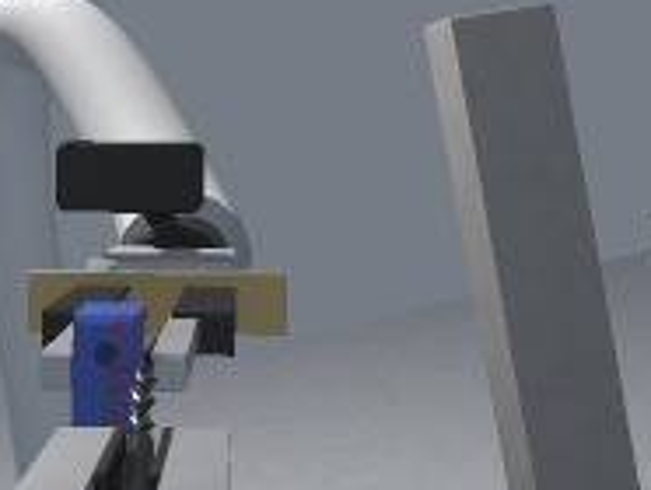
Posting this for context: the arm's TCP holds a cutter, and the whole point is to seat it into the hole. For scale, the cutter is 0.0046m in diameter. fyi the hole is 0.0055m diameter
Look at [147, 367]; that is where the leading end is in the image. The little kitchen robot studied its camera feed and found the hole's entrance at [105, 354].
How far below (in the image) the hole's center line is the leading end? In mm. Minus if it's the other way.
-1.0

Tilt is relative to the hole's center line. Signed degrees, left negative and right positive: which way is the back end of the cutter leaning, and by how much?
+4.8°

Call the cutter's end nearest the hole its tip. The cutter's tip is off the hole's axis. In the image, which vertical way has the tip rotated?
Up

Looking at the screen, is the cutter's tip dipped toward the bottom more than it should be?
No

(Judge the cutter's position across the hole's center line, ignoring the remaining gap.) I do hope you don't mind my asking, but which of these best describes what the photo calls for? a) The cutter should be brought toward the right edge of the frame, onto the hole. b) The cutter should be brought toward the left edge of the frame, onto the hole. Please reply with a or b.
b
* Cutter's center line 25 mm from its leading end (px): [143, 411]
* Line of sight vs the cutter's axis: 18.0°
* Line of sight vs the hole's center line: 15.3°
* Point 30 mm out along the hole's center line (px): [79, 388]
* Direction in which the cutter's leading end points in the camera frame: [-0.07, -0.07, 0.99]
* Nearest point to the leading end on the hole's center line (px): [91, 372]
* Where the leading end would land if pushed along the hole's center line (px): [156, 349]
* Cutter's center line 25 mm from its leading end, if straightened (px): [131, 400]
